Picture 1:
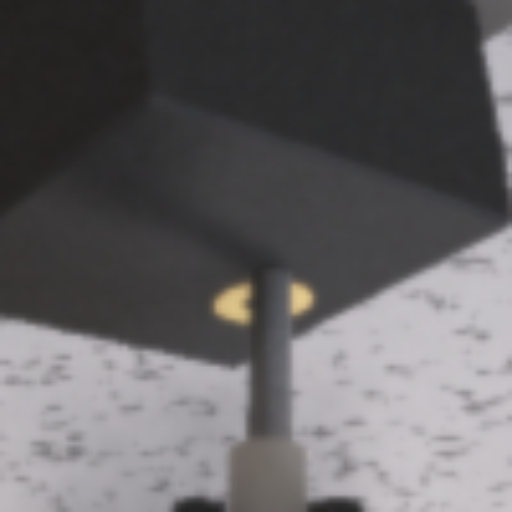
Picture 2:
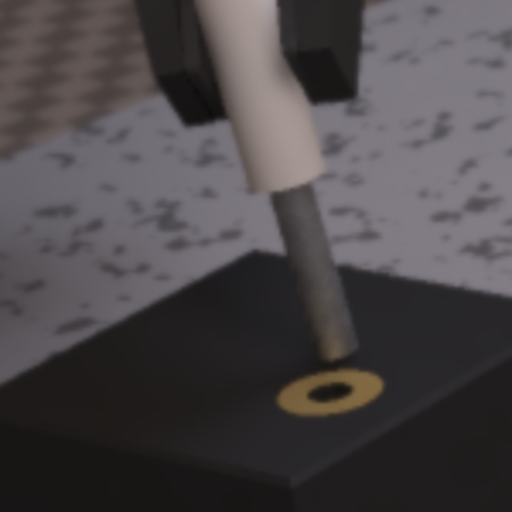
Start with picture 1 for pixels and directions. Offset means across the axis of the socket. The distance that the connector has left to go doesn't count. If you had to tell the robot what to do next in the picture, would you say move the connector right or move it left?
I'd say move it left.
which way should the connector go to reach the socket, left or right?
left
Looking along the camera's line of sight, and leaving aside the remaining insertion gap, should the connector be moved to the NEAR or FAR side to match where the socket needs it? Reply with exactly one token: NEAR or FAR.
FAR
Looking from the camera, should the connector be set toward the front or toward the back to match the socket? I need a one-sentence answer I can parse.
It should be set toward the back.
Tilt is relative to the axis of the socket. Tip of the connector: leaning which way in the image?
Right
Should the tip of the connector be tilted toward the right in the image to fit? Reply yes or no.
no
